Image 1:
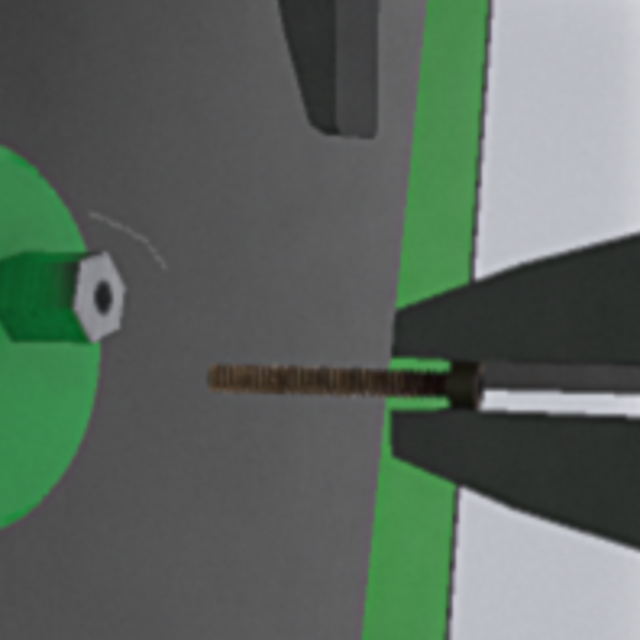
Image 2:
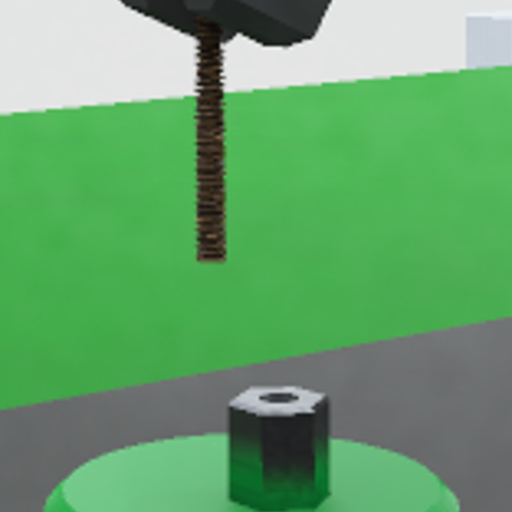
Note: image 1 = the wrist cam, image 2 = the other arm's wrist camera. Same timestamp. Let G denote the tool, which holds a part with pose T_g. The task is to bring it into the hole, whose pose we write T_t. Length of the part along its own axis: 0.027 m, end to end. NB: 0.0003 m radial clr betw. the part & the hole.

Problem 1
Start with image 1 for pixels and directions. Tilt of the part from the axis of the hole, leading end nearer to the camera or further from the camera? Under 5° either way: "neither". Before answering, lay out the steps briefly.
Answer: If it were straight, the part would be seen about 66° from end-on
It's seen about 66° from end-on
Its tail end leans 66 - 66 = 0°
So: neither
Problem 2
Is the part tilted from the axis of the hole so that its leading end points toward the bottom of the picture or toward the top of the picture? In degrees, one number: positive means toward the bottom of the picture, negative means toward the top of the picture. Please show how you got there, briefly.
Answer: Leading end at [213, 377]
20 mm back along its center line: [412, 383]
If it were straight, that would be at [412, 383]
The difference has a component of 0.0 px toward the top of the picture
At about 10.59 px/mm, that's 0.0 / 10.59 = 0.0 mm
Its tail end leans asin(0.0 / 20) = 0° that way
So: 0
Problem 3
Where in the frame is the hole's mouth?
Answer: [103, 297]
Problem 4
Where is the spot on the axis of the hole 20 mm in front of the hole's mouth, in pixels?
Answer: [296, 301]
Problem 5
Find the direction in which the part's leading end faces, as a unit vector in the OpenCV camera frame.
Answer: [-0.99, -0.03, 0.17]
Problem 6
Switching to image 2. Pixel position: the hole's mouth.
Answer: [279, 397]
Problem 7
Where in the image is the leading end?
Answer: [211, 260]
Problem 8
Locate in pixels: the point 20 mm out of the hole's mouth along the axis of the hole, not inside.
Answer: [278, 176]
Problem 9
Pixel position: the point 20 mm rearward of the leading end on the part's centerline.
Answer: [209, 41]
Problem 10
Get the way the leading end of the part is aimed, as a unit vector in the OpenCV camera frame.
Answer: [0.01, 0.99, 0.13]
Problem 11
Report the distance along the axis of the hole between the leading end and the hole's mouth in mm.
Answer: 11.6 mm
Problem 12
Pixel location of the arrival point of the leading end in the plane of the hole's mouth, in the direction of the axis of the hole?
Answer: [212, 385]
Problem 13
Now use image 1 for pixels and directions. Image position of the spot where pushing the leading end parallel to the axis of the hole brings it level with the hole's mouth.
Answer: [102, 374]
